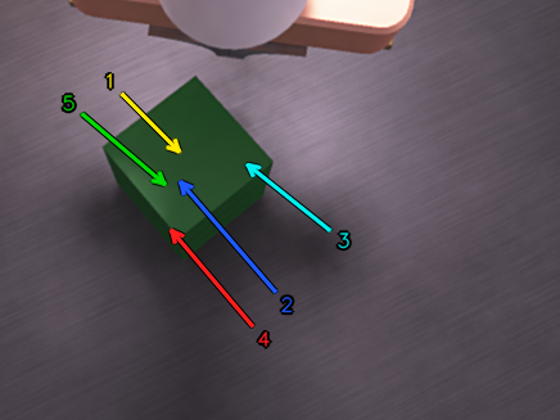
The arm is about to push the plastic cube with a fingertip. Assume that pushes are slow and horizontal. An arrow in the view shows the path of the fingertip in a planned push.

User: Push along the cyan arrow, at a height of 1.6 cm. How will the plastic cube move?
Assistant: It slides, and turns counterclockwise by about 25° (seen from above).
